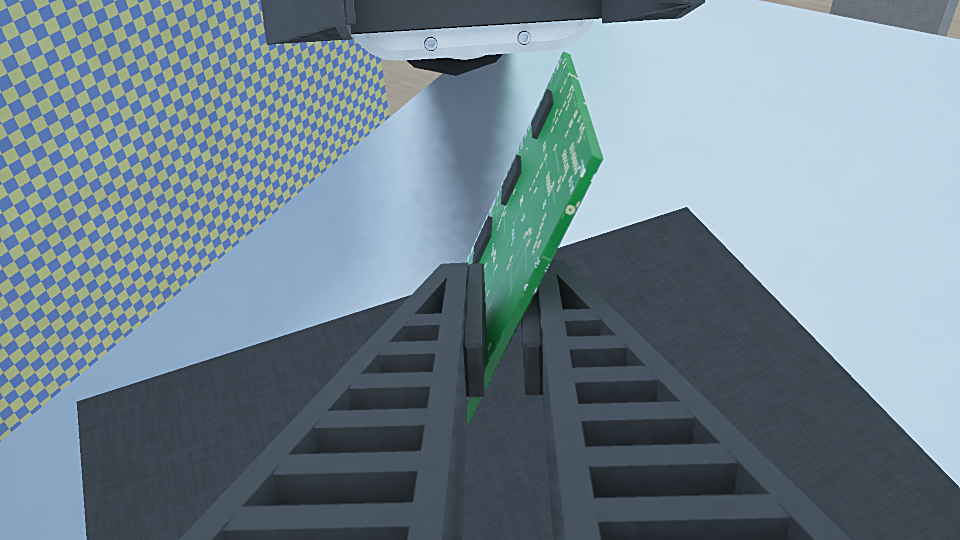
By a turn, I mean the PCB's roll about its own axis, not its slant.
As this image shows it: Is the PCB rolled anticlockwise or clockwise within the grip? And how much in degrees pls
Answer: 26° clockwise

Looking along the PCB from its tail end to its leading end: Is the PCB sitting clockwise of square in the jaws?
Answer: yes

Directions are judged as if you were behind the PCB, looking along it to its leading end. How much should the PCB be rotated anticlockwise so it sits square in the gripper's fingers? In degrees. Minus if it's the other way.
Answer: +26

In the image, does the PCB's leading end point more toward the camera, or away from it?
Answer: away

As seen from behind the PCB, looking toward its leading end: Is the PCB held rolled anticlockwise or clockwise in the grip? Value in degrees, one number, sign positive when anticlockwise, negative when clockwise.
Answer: -26
